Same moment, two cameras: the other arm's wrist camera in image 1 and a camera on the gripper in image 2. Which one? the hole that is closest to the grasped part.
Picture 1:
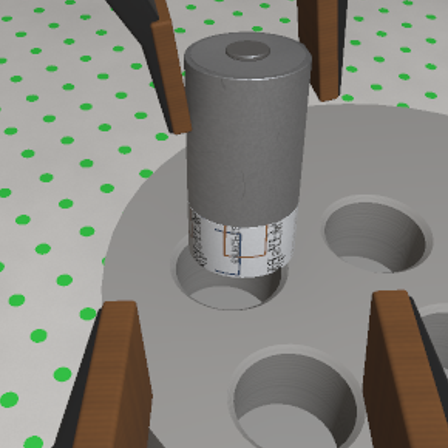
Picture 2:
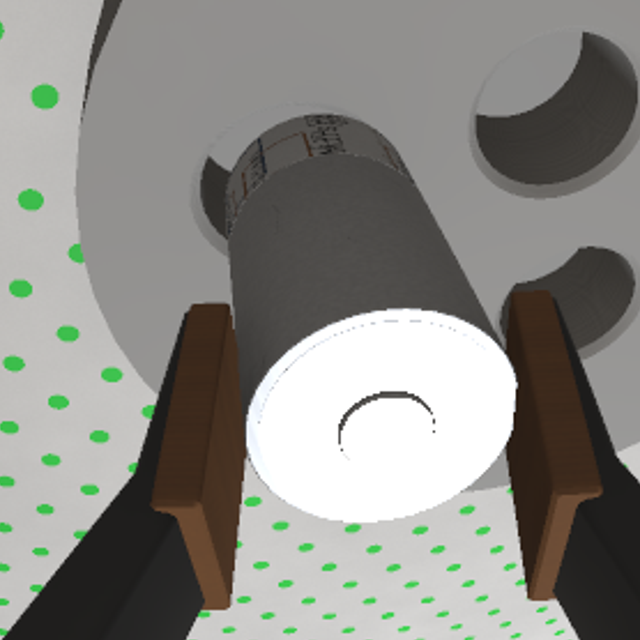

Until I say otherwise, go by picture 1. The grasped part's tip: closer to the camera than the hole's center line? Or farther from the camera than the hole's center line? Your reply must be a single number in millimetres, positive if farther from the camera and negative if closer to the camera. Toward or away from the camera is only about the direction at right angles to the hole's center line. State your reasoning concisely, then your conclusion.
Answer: Picture 1: tip at (241, 246), hole at (229, 264)
Picture 2: tip at (318, 200), hole at (293, 191)
Let g be the gap along the axis, d the offset away from picture 1's camera, and s the offset to the right in picture 1
s ≈ 3.2 mm
In picture 1 it looks 6.2 mm out along the axis: 0.69 g + 0.72 d - 0.01 s = 6.2
In picture 2 it looks 2.6 mm out along the axis: 0.58 g - 0.76 d + 0.3 s = 2.6
Solving: g = 6.3 mm, d = 2.6 mm
=> 2.6
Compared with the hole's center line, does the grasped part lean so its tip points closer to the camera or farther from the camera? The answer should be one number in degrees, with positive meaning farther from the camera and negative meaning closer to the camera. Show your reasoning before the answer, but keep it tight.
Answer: If it were straight, the grasped part would be seen about 45° from end-on
It's seen about 54° from end-on
Its tail end leans 54 - 45 = 9° farther from the camera, so its tip points closer to the camera
=> -9
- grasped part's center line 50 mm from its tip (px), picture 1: (246, 93)
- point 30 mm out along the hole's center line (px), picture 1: (236, 192)
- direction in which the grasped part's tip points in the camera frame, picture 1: [0.01, 0.77, 0.64]
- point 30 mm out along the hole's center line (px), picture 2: (319, 300)
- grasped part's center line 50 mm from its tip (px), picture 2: (369, 371)
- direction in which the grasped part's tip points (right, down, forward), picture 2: [-0.11, -0.53, 0.84]
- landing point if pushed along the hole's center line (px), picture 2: (312, 181)
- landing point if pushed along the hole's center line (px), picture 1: (239, 260)
